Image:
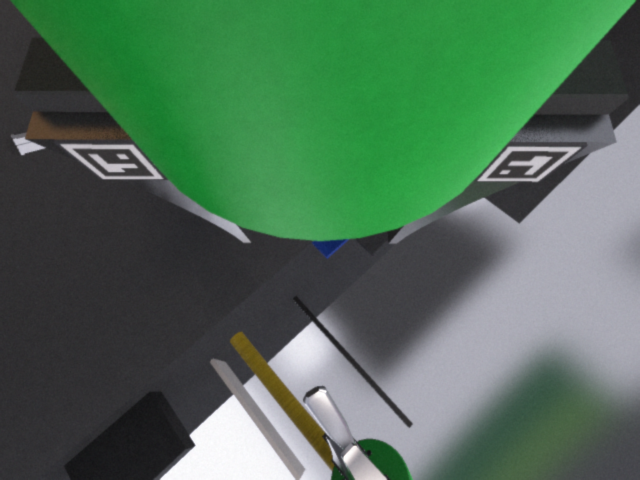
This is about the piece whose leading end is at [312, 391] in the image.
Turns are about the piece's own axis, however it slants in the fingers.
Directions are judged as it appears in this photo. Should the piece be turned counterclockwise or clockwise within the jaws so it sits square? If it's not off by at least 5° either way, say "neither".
counterclockwise
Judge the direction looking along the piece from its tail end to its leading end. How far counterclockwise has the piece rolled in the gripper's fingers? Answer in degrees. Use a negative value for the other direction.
14.7
